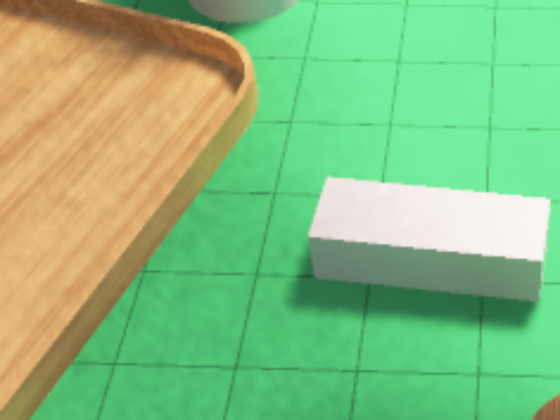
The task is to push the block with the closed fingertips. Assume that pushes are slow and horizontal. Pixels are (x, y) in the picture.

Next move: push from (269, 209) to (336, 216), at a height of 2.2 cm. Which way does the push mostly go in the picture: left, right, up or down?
right

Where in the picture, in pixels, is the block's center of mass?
(432, 238)

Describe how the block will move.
It slides along with almost no turn.
